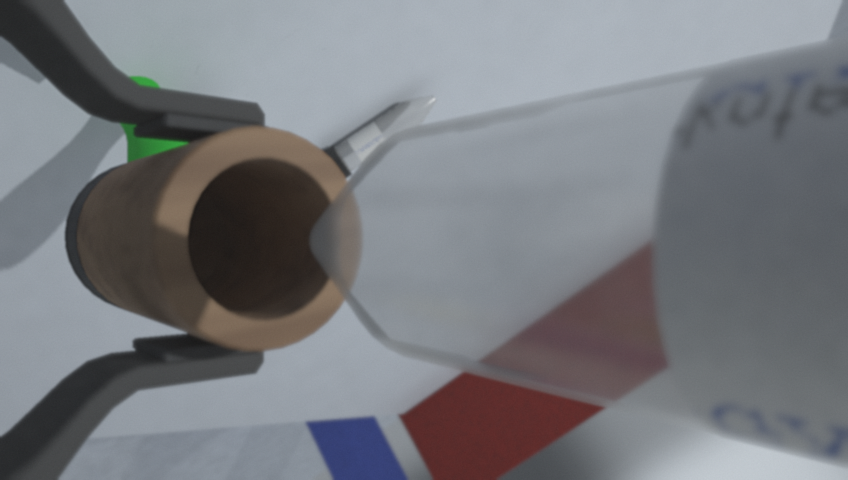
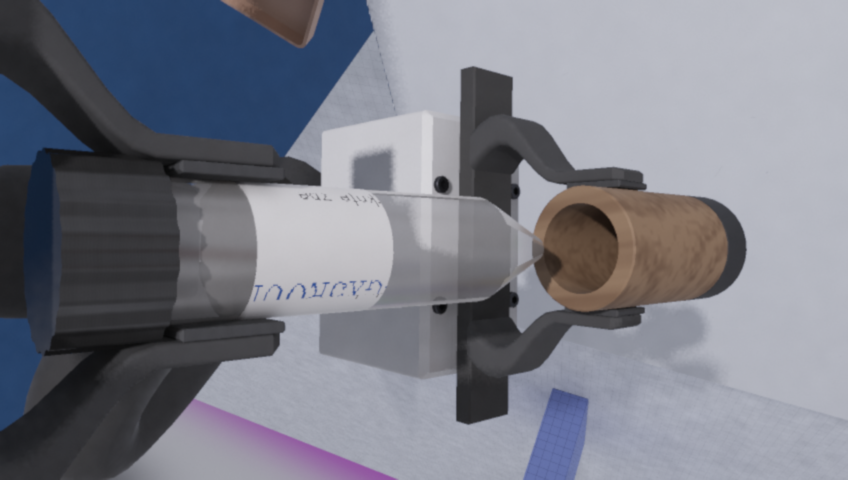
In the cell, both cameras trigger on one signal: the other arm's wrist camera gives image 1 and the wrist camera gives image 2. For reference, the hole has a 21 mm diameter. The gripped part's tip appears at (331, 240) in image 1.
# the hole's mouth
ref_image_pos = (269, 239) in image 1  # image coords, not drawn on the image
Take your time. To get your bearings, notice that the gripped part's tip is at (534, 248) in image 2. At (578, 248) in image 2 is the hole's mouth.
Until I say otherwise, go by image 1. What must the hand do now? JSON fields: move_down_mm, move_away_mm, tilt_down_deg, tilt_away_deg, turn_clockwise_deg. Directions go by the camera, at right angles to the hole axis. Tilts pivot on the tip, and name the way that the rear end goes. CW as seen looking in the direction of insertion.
{"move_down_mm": 0.0, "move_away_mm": 0.0, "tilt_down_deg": 0, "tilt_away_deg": 0, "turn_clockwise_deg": 0}
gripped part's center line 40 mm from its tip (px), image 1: (663, 247)
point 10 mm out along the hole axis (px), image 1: (307, 239)
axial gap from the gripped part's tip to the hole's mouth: 15.5 mm
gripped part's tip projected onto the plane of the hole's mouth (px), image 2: (578, 248)
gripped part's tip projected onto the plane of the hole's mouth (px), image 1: (269, 239)
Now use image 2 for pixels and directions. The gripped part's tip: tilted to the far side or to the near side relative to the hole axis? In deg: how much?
0°
